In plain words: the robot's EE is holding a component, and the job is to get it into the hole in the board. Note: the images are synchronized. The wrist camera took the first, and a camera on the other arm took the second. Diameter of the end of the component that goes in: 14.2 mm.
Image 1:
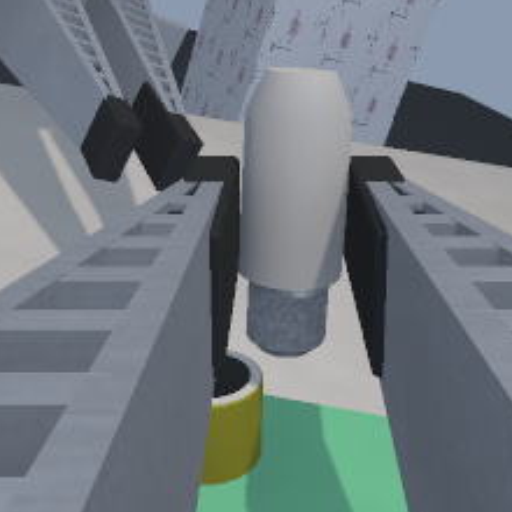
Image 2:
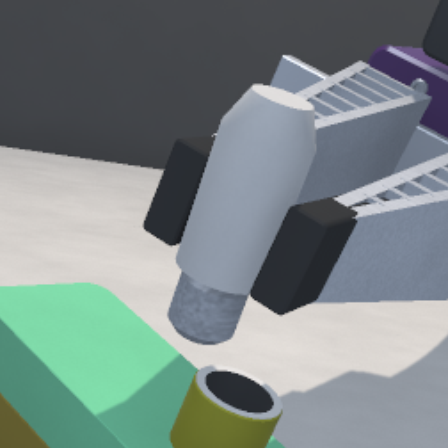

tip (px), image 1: (284, 344)
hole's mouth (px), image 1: (209, 374)
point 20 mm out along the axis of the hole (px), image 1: (209, 271)
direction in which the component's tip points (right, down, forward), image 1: [-0.06, 0.98, 0.18]
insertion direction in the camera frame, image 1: [-0.02, 0.98, 0.20]
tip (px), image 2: (197, 332)
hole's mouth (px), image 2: (239, 391)
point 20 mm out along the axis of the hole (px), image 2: (277, 307)
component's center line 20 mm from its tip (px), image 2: (229, 244)
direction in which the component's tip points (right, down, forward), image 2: [-0.28, 0.80, 0.53]
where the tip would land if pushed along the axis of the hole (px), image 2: (186, 358)
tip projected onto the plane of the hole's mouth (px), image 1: (284, 376)

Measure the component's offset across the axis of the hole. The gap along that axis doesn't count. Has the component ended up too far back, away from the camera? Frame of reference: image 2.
Yes

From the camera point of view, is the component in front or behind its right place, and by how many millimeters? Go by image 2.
Behind, 5 mm

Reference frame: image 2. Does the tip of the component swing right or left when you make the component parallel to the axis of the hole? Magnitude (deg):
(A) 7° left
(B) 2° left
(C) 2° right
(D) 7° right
B

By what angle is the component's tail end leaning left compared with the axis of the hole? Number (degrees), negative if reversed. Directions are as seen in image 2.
+2

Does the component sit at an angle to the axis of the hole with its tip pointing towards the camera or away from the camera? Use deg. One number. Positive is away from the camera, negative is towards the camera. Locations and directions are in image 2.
+1

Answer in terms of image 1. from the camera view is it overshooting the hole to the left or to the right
to the right

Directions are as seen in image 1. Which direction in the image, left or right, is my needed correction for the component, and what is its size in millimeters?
Left, 13 mm
